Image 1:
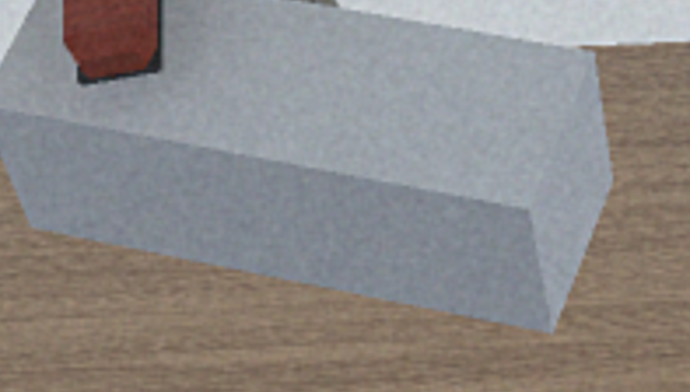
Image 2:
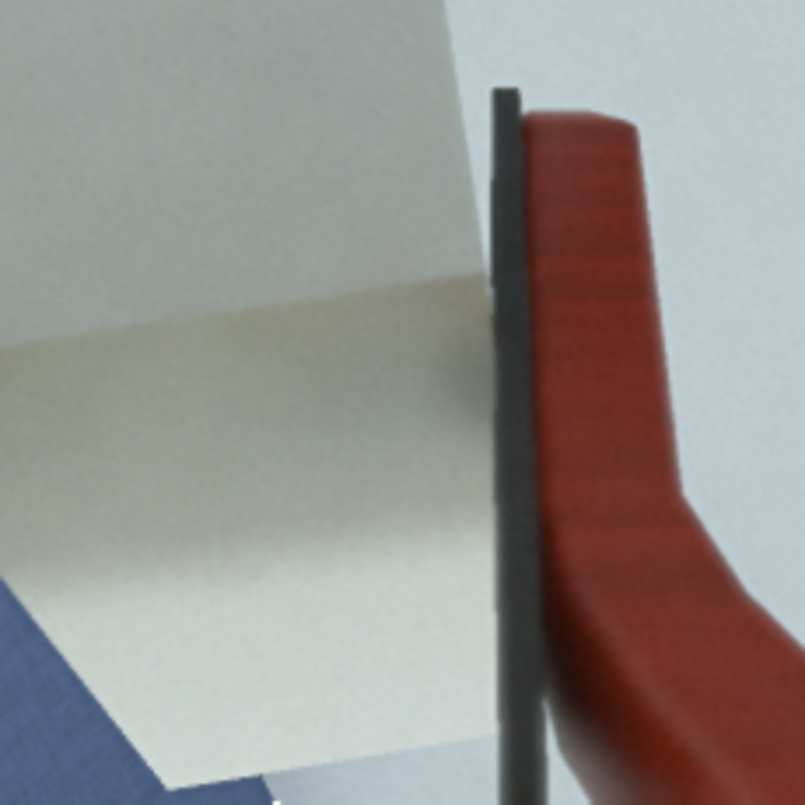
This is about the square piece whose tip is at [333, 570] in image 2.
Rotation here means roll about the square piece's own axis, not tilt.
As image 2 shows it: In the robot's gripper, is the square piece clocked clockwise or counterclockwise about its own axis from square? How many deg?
8.0° counterclockwise

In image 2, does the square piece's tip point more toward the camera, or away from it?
away

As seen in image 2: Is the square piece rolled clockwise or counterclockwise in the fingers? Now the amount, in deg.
8.0° counterclockwise

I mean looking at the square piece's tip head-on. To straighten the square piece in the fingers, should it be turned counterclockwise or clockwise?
counterclockwise
